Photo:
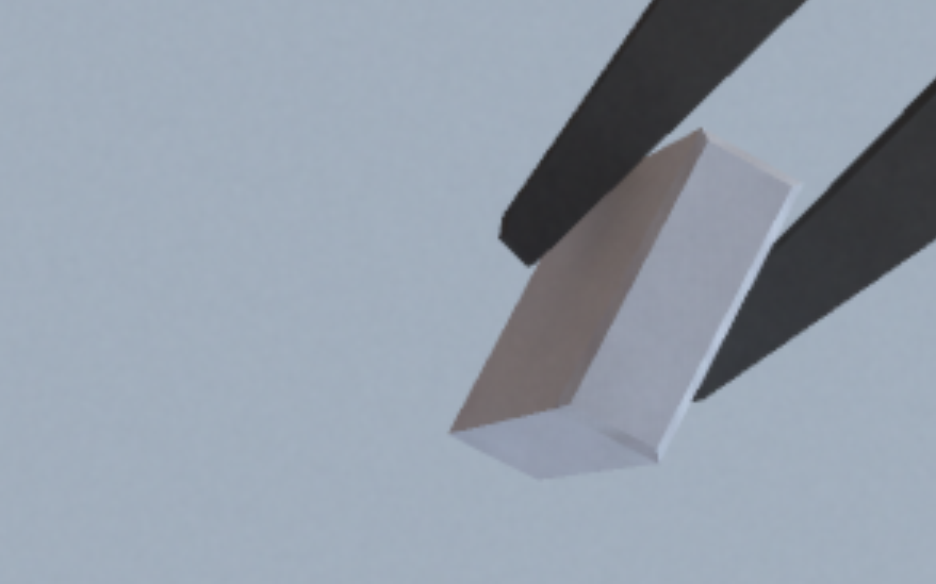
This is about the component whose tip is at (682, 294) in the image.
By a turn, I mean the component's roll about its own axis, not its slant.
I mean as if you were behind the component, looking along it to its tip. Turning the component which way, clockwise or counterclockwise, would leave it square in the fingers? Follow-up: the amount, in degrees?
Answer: counterclockwise, 17°

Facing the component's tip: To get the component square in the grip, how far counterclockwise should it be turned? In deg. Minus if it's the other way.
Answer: -17

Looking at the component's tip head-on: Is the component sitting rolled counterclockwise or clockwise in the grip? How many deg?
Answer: counterclockwise, 17°

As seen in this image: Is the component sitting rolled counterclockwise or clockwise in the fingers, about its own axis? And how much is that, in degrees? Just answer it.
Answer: counterclockwise, 17°
